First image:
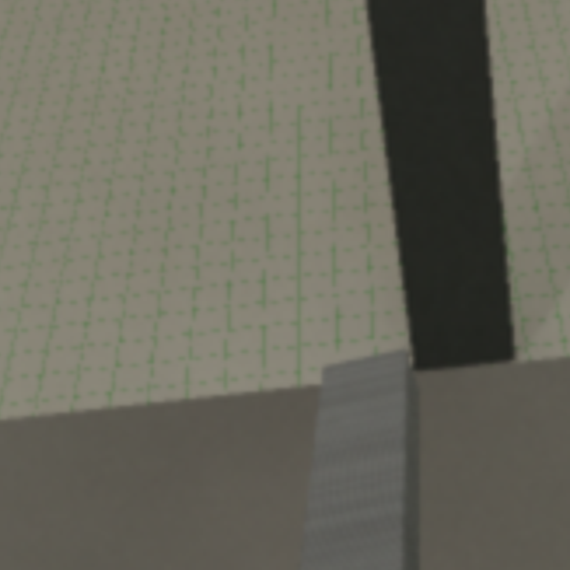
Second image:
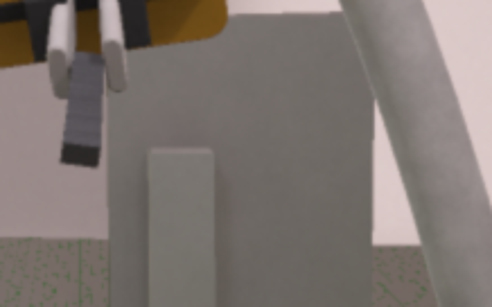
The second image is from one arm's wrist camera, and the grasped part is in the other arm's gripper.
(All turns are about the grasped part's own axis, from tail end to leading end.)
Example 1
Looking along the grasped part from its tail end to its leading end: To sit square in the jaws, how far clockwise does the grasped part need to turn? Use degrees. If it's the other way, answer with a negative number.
+16
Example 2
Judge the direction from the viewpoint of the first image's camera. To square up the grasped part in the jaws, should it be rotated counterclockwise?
no
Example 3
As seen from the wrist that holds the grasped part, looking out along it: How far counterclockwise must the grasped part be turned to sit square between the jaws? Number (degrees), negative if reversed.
-16
